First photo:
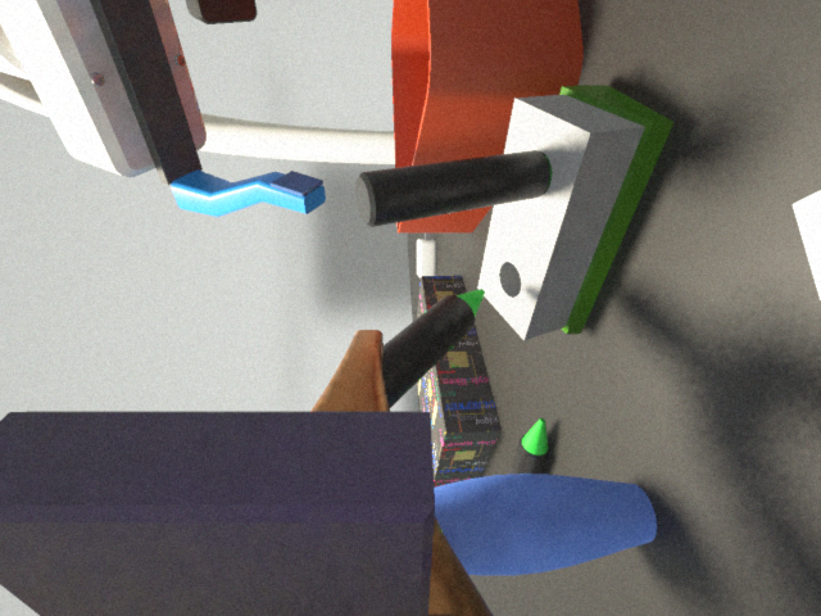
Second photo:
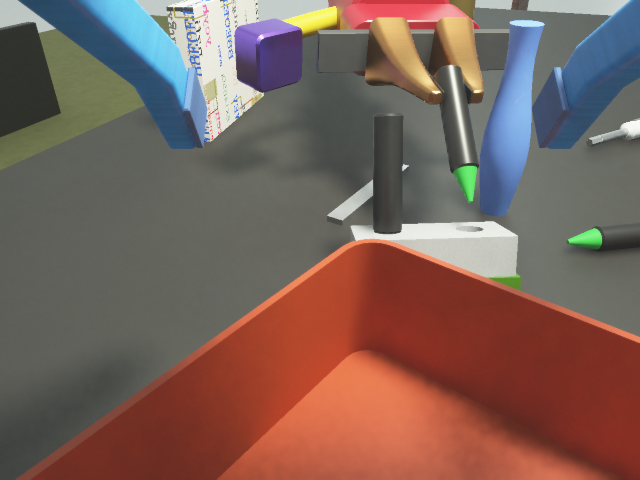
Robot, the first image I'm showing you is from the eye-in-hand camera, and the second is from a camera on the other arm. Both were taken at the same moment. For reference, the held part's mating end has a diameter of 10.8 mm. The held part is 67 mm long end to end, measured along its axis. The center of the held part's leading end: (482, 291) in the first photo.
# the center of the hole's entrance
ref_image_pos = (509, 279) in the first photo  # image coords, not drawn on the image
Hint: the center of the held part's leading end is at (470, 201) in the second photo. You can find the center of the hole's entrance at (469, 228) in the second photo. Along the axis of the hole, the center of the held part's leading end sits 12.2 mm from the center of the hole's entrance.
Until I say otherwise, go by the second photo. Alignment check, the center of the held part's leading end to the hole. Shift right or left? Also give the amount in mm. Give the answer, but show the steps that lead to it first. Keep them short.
Tip at (470, 201), hole at (469, 228)
Gap along the axis ≈ 12.2 mm
Pushed straight in, it lands at (469, 227)
Its miss has a component of 0.3 px left
Scale that way ≈ 2.27 px/mm
Offset = 0.3 / 2.27 = 0.1 mm
So: Right, 0.1 mm
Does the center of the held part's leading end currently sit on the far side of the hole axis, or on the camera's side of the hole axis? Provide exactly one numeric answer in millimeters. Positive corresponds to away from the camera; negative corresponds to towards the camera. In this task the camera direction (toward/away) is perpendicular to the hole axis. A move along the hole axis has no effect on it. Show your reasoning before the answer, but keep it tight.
The second photo: tip at (470, 201), hole at (469, 228)
The first photo: tip at (482, 291), hole at (509, 279)
Let g be the gap along the axis, d the offset away from the second photo's camera, and s the offset to the right in the second photo
s ≈ -0.1 mm
In the second photo it looks 12.4 mm out along the axis: 0.98 g + 0.21 d = 12.4
In the first photo it looks 1.6 mm across the axis (down is positive): 0.87 d + 0.49 s = 1.6
Solving: g = 12.2 mm, d = 1.9 mm
So: +1.9
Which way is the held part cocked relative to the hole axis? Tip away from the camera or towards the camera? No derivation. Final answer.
Towards
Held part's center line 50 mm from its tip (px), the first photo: (384, 377)
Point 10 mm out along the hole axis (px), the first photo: (485, 286)
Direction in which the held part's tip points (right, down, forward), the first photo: [0.60, -0.45, 0.66]
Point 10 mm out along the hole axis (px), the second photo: (470, 207)
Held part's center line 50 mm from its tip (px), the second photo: (453, 102)
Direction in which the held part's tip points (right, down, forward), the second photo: [0.09, 0.96, -0.26]
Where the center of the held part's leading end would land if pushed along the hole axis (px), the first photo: (512, 283)
